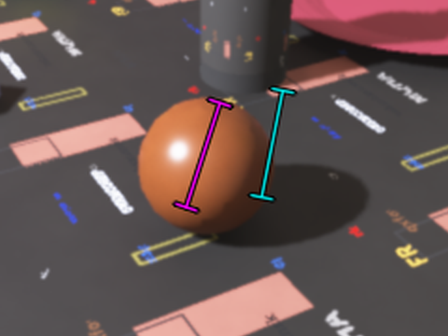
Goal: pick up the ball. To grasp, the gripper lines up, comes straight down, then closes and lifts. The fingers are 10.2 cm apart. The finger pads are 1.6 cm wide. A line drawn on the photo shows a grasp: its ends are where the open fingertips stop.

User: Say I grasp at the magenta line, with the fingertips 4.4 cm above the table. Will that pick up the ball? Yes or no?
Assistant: Yes
